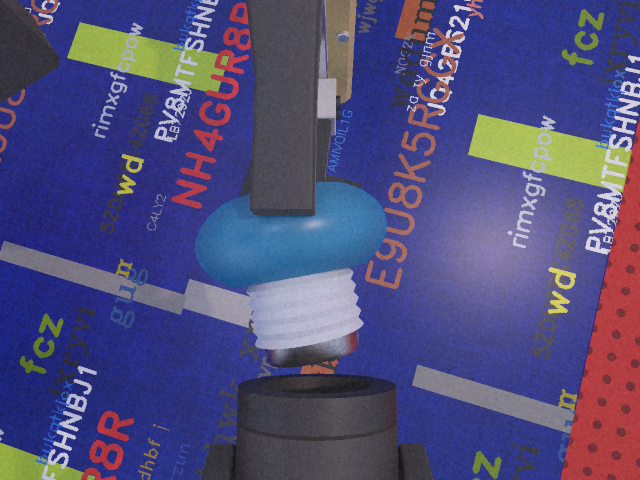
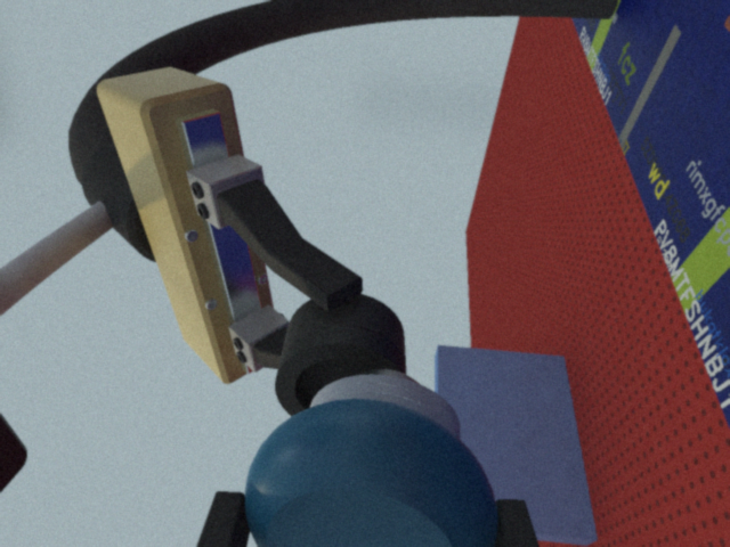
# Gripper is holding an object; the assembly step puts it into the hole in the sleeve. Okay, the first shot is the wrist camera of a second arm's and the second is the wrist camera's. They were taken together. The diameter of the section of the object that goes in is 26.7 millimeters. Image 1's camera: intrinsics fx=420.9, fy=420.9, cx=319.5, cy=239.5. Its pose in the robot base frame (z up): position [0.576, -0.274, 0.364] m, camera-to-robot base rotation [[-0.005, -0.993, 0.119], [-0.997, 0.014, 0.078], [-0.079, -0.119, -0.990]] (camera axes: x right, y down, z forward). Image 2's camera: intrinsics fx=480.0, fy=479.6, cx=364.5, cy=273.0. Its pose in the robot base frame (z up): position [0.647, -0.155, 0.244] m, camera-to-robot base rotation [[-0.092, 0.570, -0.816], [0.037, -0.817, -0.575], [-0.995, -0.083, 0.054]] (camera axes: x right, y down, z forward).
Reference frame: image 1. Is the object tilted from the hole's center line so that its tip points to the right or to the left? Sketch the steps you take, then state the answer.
Tip at (313, 353)
30 mm back along its center line: (294, 249)
If it were straight, that would be at (314, 249)
The difference has a component of 18.8 px to the left
At about 3.43 px/mm, that's 18.8 / 3.43 = 5.5 mm
Its rear end leans asin(5.5 / 30) = 11° that way, so its tip points to the right
Final answer: Right
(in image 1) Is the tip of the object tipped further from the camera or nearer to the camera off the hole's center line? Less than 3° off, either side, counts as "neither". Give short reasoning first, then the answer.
If it were straight, the object would be seen about 85° from end-on
It's seen about 79° from end-on
Its rear end leans 85 - 79 = 6° nearer to the camera, so its tip points further from the camera
Final answer: Further
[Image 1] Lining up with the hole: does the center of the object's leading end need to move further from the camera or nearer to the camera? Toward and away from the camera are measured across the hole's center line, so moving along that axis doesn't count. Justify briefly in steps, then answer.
Image 1: tip at (313, 353), hole at (317, 383)
Image 2: tip at (386, 406), hole at (341, 392)
Let g be the gap along the axis, d the offset away from image 1's camera, and s the offset to the right in image 1
s ≈ -0.9 mm
In image 1 it looks 8.0 mm out along the axis: 0.99 g + 0.15 d = 8.0
In image 2 it looks 12.9 mm across the axis (right is positive): 0.99 d + 0.14 s = 12.9
Solving: g = 6.1 mm, d = 13.2 mm
Final answer: Nearer
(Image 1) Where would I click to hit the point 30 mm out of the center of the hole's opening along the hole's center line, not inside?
(317, 264)
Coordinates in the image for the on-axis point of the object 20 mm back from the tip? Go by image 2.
(376, 461)
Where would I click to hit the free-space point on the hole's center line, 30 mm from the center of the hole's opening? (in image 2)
(332, 489)
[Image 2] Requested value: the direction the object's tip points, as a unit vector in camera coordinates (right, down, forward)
[0.16, -0.41, 0.90]
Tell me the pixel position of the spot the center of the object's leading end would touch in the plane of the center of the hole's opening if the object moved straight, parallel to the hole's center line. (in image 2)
(386, 389)
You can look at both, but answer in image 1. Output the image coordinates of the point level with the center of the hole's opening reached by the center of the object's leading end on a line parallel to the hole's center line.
(313, 376)
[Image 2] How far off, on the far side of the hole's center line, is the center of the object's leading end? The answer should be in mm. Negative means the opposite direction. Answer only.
-2.0
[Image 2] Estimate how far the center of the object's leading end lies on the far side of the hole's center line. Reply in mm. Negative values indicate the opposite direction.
-2.0
